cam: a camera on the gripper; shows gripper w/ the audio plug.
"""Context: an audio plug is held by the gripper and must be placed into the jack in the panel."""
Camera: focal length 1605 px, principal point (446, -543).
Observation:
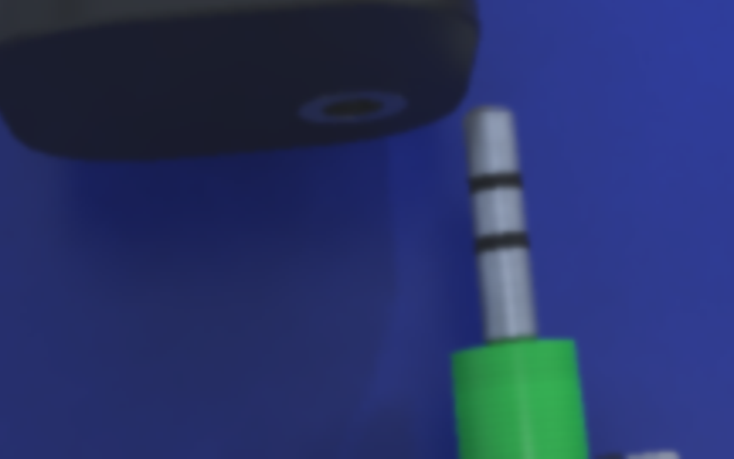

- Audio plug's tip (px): (487, 109)
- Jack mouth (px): (352, 107)
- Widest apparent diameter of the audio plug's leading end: 37 px
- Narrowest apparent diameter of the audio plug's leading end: 7 px
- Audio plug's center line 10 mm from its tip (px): (504, 276)
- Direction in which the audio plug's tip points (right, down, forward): [-0.10, -0.84, 0.54]
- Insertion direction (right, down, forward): [-0.10, -0.80, 0.59]
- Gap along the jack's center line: 1.4 mm
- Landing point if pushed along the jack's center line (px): (485, 86)
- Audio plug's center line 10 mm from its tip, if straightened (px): (505, 274)
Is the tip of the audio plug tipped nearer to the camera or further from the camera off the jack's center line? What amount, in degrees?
3 deg nearer
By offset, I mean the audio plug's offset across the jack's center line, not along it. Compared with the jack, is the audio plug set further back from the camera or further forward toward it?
Further forward
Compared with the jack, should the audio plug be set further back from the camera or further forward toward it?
Further back
